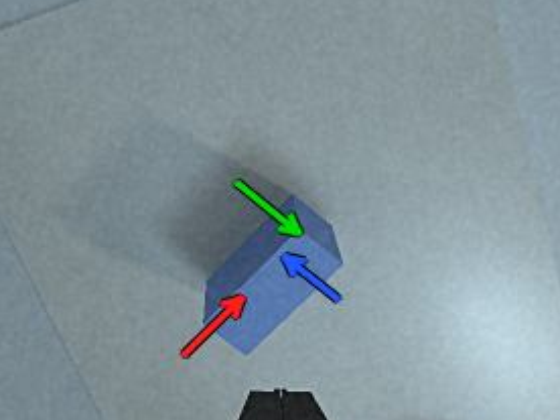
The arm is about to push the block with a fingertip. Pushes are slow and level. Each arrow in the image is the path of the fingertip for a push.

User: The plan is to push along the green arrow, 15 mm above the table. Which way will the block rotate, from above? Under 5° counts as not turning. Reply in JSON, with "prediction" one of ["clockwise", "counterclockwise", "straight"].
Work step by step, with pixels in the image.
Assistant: The push goes from (237, 183) to (298, 232).
In the image, it goes mostly right.
The center of mass is at (270, 273).
The push's line passes above the center of mass.
Pushing right, above the center of mass, turns it clockwise.
Answer: {"prediction": "clockwise"}
